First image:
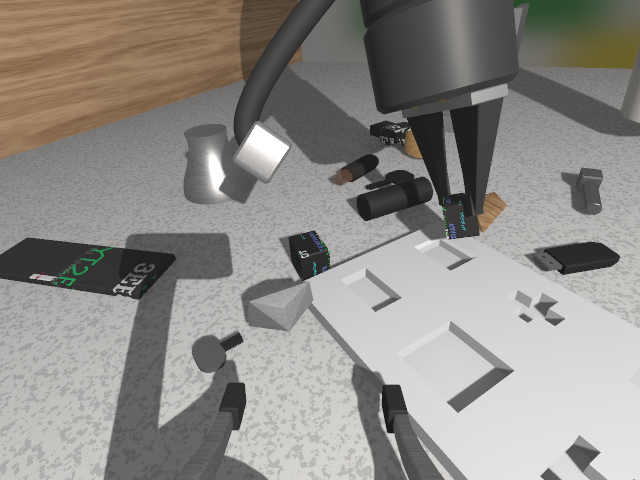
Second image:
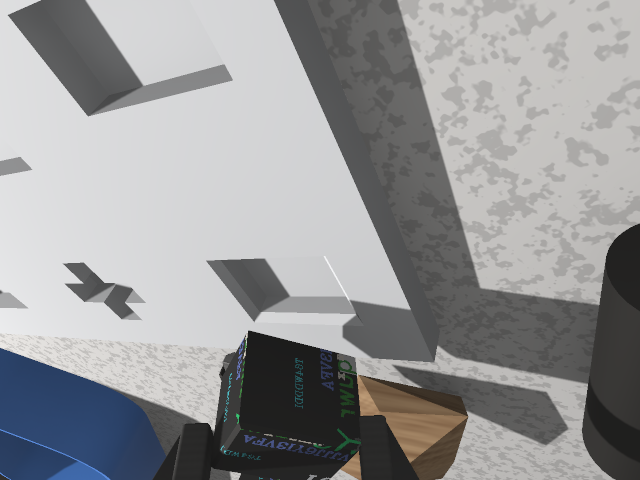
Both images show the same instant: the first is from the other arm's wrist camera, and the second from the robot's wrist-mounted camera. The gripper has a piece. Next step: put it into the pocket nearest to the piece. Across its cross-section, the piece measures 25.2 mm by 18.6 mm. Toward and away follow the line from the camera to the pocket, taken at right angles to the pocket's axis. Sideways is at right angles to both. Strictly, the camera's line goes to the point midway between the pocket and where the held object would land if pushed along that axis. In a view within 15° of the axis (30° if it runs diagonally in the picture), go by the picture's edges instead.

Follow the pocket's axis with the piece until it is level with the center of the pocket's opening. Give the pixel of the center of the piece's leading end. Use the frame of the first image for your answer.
x=459, y=245

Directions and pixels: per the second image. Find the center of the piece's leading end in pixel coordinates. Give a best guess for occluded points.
x=287, y=364

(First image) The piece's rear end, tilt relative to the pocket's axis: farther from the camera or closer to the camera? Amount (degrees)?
12° farther

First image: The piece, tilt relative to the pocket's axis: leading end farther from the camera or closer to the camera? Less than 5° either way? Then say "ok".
closer

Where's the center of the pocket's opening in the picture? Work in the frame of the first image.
x=445, y=251

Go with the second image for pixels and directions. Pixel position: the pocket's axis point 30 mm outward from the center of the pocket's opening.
x=231, y=418

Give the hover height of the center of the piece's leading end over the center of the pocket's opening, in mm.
11.2

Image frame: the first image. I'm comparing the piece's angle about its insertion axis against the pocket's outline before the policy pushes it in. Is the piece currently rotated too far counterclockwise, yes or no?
No.

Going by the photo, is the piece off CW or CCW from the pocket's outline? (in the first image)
It's off 46° CW.

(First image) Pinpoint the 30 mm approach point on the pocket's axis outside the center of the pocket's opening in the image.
x=451, y=211

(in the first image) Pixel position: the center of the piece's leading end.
x=462, y=231

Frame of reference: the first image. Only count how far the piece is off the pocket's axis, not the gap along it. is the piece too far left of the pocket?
no

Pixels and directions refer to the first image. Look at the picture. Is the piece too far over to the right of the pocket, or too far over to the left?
right

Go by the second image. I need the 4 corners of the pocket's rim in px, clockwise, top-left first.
x=216, y=265, x=320, y=262, x=353, y=321, x=256, y=318

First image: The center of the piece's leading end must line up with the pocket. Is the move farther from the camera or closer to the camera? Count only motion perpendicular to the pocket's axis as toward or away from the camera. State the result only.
closer

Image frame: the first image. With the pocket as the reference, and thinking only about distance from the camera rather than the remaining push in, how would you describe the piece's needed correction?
Closer to the camera

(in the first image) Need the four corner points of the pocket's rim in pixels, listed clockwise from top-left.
x=418, y=247, x=440, y=237, x=473, y=256, x=450, y=267

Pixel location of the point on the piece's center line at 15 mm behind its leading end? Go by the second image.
x=285, y=426

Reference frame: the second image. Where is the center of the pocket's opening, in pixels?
x=285, y=293

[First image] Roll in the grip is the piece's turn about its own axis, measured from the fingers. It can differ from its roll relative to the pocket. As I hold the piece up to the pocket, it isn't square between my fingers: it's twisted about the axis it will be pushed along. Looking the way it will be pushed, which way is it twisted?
Clockwise

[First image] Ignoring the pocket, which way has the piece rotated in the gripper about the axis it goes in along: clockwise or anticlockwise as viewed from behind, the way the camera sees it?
clockwise

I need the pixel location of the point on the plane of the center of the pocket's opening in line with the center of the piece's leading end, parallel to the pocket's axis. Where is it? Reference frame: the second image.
x=303, y=324

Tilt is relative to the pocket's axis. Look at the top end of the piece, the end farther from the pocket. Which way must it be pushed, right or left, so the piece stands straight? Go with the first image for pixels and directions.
Right

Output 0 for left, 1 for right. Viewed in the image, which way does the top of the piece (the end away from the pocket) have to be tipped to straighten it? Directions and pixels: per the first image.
1

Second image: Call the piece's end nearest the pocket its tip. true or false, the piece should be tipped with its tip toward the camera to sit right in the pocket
true

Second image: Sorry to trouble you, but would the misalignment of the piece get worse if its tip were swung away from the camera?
Yes
